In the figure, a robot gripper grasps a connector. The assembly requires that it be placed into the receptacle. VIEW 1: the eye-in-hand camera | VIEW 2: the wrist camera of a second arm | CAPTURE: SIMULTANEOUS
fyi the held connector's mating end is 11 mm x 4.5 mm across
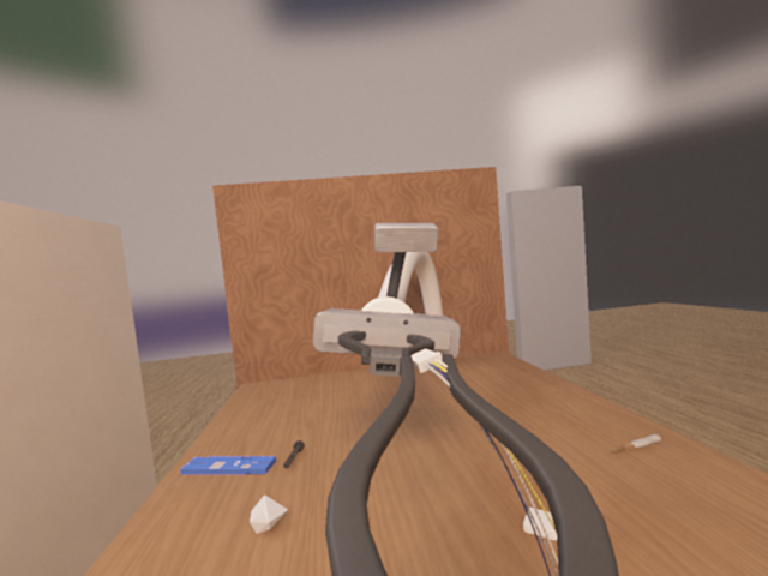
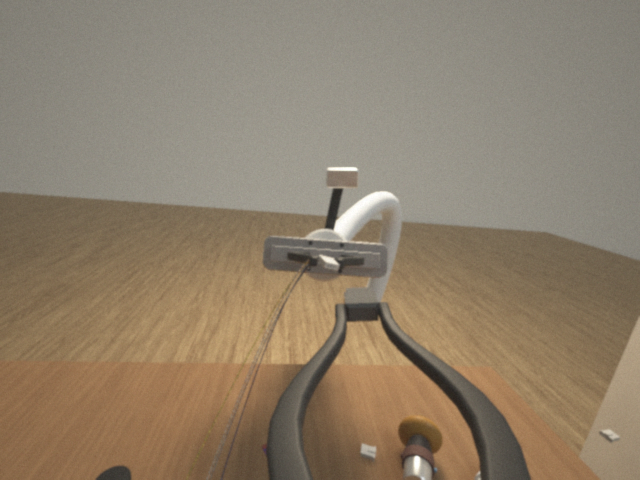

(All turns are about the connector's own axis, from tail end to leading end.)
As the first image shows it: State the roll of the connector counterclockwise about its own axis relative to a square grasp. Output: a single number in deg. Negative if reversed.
16
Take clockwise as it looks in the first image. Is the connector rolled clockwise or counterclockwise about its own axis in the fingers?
counterclockwise
